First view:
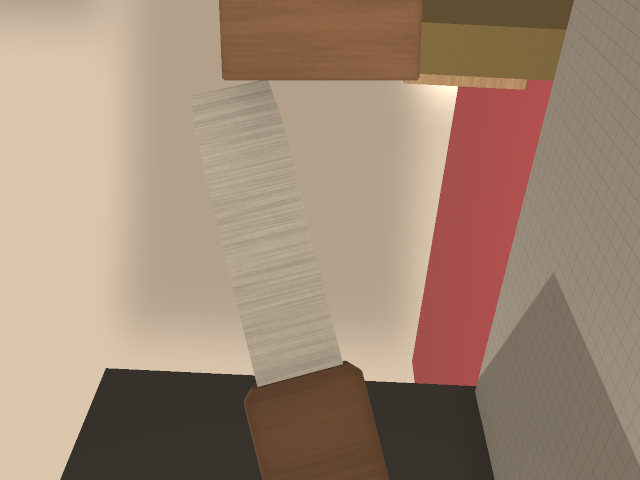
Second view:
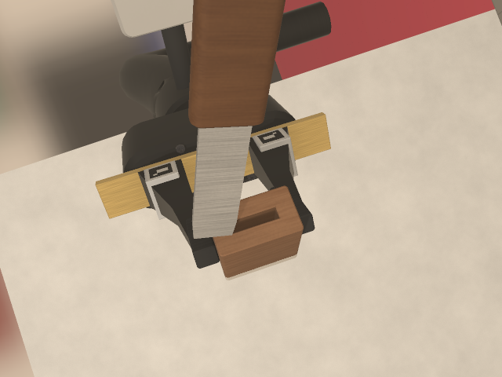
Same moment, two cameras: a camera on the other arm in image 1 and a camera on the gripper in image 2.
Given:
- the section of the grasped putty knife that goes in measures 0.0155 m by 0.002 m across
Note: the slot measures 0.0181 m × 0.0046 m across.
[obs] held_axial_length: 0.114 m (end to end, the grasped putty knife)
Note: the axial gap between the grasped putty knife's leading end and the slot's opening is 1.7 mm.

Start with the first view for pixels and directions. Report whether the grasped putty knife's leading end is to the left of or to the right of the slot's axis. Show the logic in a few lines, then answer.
Leading end at [229, 88], slot at [320, 78]
Gap along the axis ≈ 1.7 mm
Pushed straight in, it lands at [229, 78]
Its miss has a component of 91.9 px to the left
Scale that way ≈ 5.68 px/mm
Offset = 91.9 / 5.68 = 16.2 mm
Final answer: Left

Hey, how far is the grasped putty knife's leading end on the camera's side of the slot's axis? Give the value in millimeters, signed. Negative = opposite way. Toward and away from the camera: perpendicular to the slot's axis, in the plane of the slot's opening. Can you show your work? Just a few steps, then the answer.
The first view: leading end at [229, 88], slot at [320, 78]
The second view: leading end at [212, 235], slot at [254, 219]
Let g be the gap along the axis, d the offset away from the first view's camera, and s the offset to the right in the first view
s ≈ -16.2 mm
In the first view it looks 1.7 mm out along the axis: 1.0 g - 0.04 d = 1.7
In the second view it looks -5.4 mm out along the axis: 0.34 g - 0.91 d + 0.22 s = -5.4
Solving: g = 1.8 mm, d = 2.7 mm
Final answer: -2.7

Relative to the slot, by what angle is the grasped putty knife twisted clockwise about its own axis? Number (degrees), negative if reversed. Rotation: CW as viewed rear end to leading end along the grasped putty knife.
7

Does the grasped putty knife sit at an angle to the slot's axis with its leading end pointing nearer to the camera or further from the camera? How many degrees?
18 deg further

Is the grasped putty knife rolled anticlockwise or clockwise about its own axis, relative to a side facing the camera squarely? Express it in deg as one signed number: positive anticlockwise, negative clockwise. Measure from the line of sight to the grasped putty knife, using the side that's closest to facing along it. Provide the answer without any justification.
-1

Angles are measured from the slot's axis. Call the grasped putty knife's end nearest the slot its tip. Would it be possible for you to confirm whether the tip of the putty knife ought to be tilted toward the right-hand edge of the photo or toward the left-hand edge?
It ought to be tilted toward the right-hand edge.
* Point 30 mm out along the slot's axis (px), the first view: [321, 242]
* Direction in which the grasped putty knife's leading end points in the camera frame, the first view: [-0.24, -0.97, 0.02]
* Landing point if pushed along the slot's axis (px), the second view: [213, 237]

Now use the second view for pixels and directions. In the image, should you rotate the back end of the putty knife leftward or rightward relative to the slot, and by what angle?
Leftward, 11°

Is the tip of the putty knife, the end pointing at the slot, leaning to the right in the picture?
No

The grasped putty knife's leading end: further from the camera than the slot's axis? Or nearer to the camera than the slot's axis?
Nearer
